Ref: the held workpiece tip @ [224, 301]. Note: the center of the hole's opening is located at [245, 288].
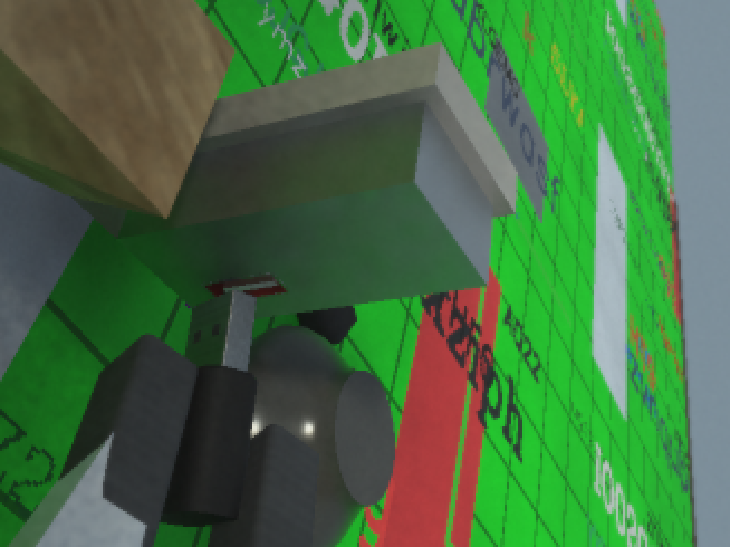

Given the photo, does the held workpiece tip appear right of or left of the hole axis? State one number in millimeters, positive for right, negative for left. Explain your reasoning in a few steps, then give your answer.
Tip at [224, 301], hole at [245, 288]
Gap along the axis ≈ 2.3 mm
Pushed straight in, it lands at [227, 289]
Its miss has a component of 17.1 px left
Scale that way ≈ 6.35 px/mm
Offset = 17.1 / 6.35 = 2.7 mm
=> -2.7

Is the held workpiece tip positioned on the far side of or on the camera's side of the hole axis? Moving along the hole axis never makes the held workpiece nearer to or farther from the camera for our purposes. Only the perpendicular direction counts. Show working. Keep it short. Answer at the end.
Tip at [224, 301], hole at [245, 288]
Gap along the axis ≈ 2.3 mm
Pushed straight in, it lands at [227, 289]
Its miss has a component of 4.9 px away from the camera
Scale that way ≈ 3.17 px/mm
Offset = 4.9 / 3.17 = 1.5 mm
=> far side

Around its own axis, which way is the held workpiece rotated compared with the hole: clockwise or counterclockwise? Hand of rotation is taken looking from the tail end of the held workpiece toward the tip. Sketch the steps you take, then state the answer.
Across its tip, its midline runs from [212, 297] to [236, 305]
Matched to the hole, that would run from [216, 296] to [232, 306]
So it's rolled about 22° counterclockwise
=> counterclockwise

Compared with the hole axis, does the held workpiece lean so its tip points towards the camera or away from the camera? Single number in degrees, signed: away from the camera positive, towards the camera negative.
-9

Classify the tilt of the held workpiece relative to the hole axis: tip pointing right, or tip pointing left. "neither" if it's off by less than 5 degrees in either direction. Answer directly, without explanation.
left

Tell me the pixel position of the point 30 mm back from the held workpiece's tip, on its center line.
[192, 507]

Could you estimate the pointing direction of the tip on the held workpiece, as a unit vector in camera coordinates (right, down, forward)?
[0.06, -0.84, 0.54]

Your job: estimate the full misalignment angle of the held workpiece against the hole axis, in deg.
11 degrees
